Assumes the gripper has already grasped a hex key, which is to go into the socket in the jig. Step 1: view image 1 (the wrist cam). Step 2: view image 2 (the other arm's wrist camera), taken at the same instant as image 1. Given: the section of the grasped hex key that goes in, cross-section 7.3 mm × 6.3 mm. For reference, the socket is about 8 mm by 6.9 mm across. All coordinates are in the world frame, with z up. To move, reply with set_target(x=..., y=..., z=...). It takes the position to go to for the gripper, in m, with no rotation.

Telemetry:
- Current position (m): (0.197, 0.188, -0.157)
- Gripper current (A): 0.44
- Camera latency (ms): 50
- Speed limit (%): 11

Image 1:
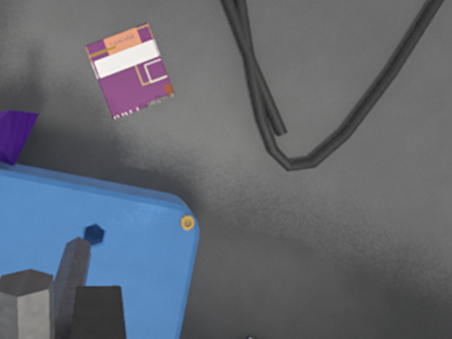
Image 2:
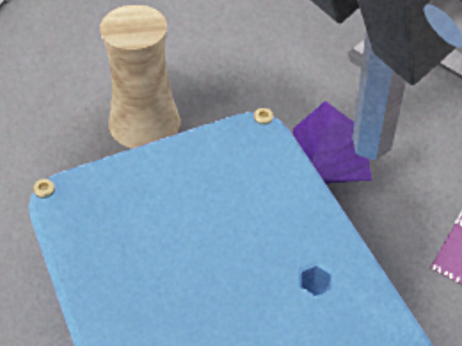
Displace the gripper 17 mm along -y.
set_target(x=0.197, y=0.171, z=-0.157)
